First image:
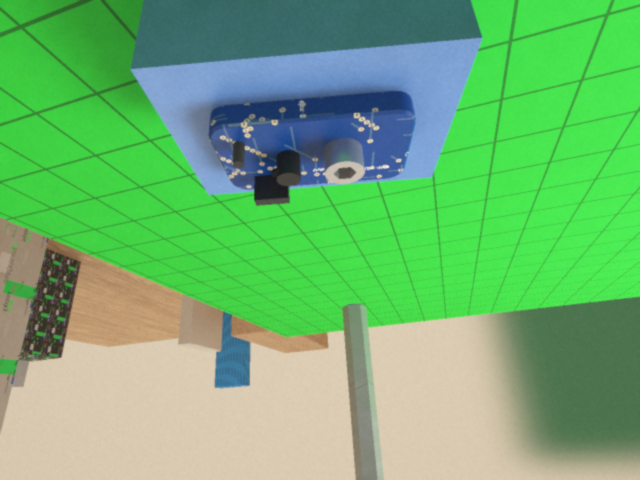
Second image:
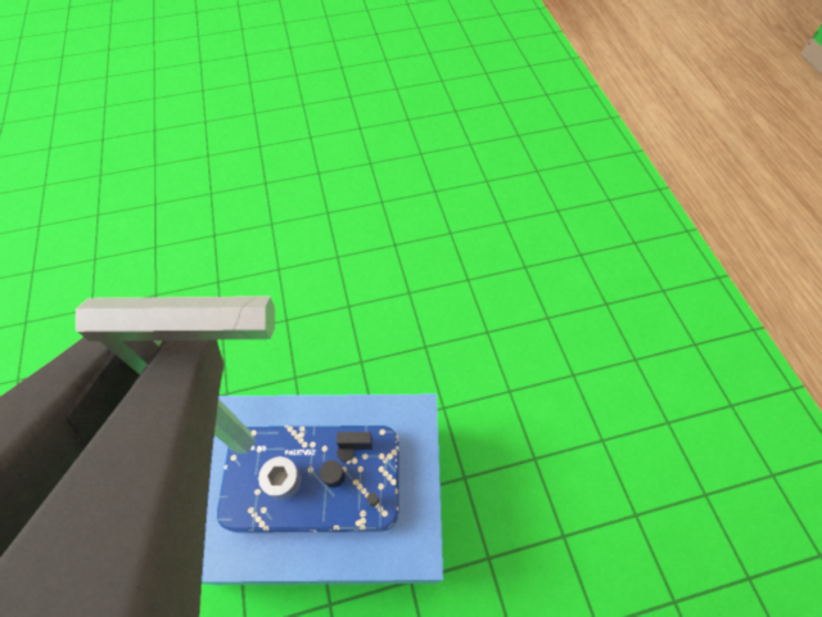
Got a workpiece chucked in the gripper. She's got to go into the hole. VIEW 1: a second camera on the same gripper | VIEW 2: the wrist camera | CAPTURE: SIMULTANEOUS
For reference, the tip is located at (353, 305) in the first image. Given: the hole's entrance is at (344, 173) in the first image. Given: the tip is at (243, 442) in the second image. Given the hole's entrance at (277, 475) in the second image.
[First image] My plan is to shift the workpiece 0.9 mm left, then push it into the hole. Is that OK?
Not yet. That move goes the wrong way. Shift the workpiece 0.9 mm right. Then push it straight in.
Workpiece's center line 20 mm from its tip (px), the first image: (361, 391)
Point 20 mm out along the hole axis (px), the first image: (350, 236)
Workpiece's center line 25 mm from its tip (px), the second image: (207, 409)
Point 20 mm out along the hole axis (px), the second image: (260, 460)
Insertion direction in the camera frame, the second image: [0.01, 0.50, 0.87]
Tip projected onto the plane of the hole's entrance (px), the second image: (280, 476)
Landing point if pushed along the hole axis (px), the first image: (341, 173)
